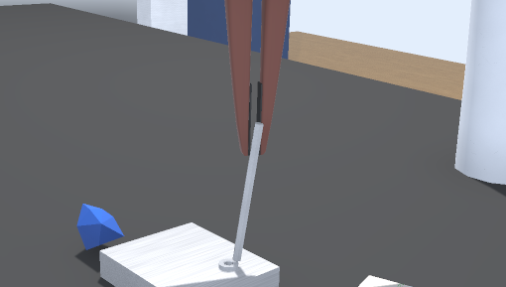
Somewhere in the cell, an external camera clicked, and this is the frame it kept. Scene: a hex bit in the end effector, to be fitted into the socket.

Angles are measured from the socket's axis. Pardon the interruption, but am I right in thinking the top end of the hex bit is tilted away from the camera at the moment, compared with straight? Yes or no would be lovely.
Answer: No
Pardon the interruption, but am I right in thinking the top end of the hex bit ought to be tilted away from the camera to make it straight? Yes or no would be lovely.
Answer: Yes
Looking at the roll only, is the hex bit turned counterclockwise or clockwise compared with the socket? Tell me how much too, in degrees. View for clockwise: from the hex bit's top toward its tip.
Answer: Hard to tell from this view: somewhere between 45° clockwise and 7° counterclockwise. I'd look again from closer, or from another side.
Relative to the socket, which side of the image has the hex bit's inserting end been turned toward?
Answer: Left
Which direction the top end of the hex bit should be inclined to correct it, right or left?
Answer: It should be inclined to the left.
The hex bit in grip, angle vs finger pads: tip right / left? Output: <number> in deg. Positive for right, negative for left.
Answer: -7
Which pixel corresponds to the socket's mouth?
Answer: (228, 262)
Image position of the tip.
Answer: (236, 259)
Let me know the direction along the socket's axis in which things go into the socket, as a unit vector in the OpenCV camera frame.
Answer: [-0.04, 0.95, 0.31]
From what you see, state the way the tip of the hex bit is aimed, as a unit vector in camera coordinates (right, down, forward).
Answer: [-0.17, 0.93, 0.33]
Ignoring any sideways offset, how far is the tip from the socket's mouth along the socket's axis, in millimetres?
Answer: 1 mm
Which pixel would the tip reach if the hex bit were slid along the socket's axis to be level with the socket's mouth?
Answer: (236, 262)
